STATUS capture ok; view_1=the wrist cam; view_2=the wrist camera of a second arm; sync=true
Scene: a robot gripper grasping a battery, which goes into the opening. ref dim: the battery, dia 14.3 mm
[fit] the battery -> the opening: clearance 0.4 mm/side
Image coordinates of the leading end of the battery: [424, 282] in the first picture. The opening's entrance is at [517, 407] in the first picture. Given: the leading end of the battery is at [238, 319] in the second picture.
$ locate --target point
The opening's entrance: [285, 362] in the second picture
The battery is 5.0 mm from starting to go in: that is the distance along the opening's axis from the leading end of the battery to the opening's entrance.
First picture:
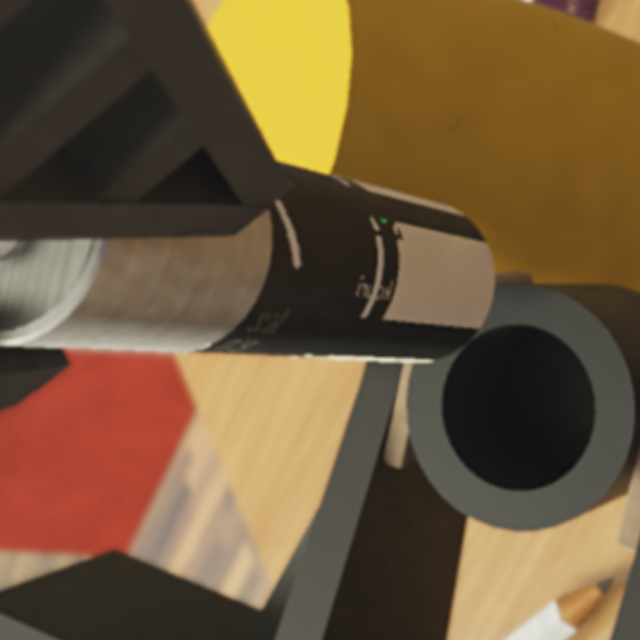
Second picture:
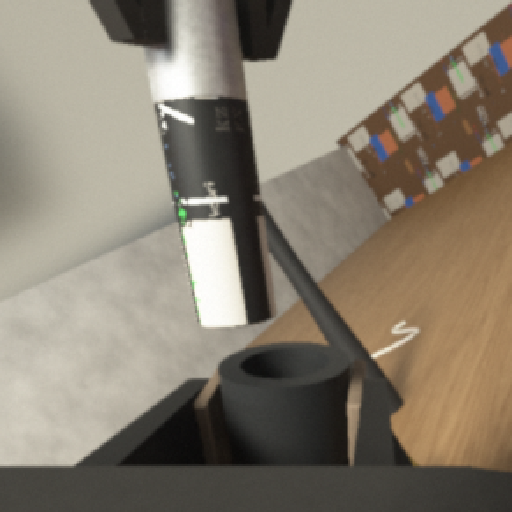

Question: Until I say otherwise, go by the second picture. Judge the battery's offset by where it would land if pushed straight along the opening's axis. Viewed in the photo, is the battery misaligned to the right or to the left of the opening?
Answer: Left
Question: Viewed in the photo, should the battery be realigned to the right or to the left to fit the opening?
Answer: Right
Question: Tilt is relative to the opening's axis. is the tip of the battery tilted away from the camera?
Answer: no
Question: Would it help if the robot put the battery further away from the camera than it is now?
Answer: No
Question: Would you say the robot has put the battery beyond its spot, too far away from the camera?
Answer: Yes
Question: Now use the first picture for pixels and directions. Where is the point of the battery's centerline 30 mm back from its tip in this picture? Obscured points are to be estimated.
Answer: [220, 250]
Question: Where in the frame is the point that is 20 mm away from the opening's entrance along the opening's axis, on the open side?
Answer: [417, 429]
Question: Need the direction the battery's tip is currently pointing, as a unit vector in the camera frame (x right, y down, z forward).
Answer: [0.36, 0.10, 0.93]
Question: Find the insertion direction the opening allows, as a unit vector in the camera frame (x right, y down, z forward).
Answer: [0.33, 0.03, 0.94]
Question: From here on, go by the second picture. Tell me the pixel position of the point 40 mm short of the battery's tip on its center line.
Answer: [194, 60]
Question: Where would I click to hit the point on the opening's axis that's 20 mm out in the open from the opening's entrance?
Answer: [273, 240]
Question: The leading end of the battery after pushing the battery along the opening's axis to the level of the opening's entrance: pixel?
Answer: [241, 345]
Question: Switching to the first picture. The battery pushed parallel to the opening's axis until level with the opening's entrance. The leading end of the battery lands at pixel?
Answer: [448, 282]
